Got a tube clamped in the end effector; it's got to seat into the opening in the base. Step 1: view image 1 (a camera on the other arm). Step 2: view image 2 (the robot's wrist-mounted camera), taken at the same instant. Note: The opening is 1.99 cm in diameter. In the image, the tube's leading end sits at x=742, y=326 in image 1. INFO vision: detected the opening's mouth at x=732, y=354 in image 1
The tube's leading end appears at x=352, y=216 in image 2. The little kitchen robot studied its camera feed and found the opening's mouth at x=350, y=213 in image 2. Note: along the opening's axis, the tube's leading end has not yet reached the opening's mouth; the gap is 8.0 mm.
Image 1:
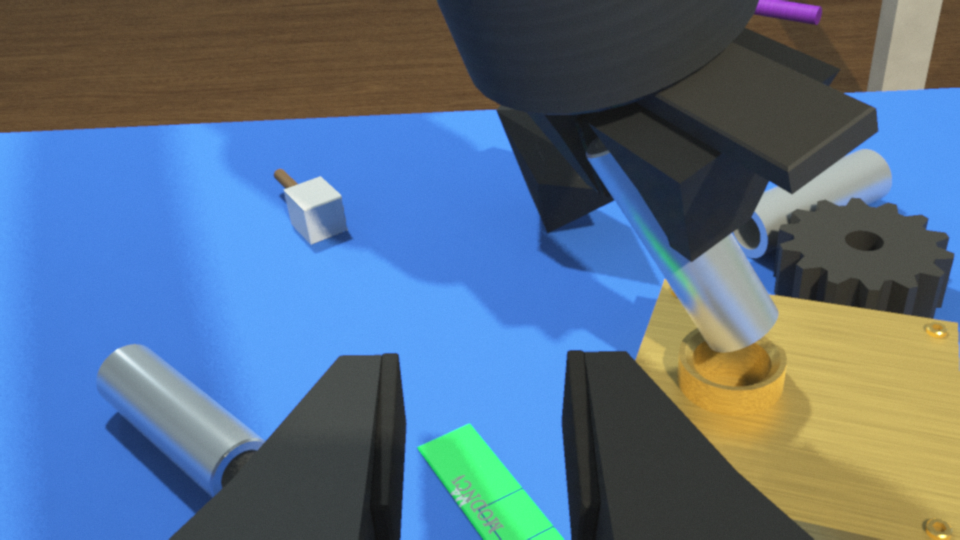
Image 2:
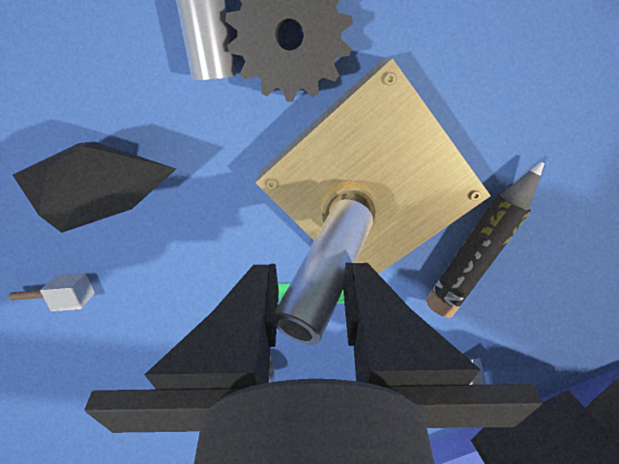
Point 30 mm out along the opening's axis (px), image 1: x=742, y=259
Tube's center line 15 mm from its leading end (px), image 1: x=713, y=281
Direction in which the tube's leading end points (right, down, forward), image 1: [0.56, 0.77, 0.30]
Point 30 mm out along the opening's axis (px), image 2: x=358, y=244
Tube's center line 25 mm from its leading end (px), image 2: x=332, y=256
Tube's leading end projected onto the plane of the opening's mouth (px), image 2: x=350, y=208
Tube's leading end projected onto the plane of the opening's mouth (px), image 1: x=740, y=351

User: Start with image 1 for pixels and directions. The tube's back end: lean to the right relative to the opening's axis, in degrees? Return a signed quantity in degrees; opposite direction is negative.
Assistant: -32

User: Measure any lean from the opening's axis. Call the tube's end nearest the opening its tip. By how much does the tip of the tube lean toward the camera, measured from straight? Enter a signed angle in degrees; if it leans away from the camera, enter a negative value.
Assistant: 4°

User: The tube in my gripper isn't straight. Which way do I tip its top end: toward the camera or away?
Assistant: Toward the camera.
